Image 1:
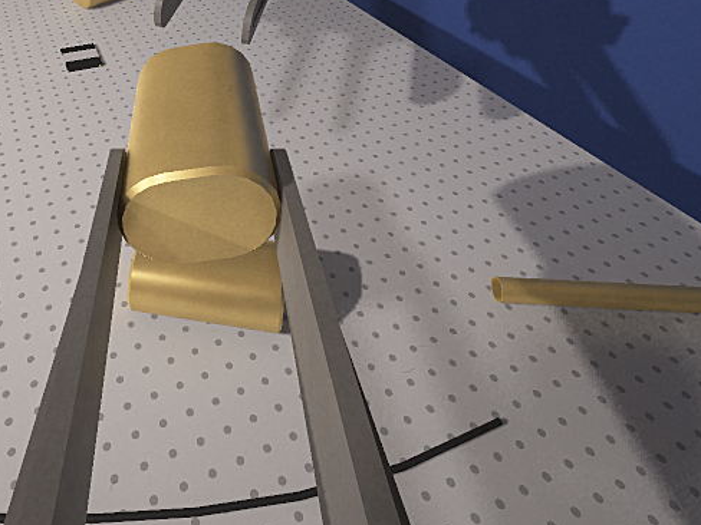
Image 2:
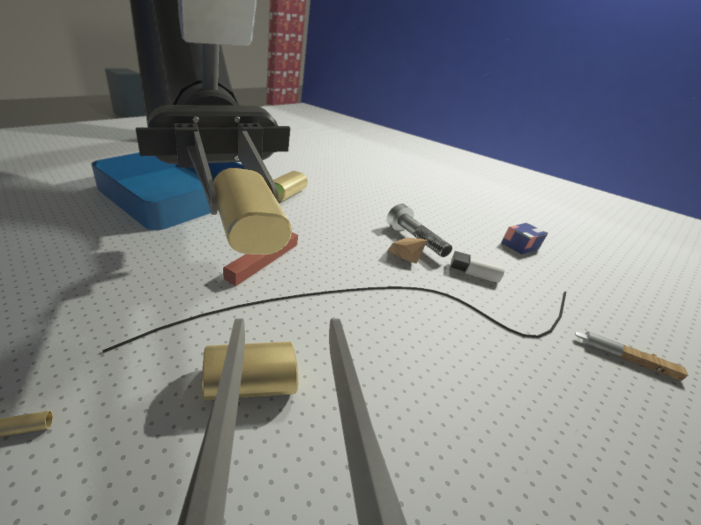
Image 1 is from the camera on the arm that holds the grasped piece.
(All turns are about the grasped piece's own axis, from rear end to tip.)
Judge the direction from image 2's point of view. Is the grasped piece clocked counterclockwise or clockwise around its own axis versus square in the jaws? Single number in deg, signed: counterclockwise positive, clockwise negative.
-10
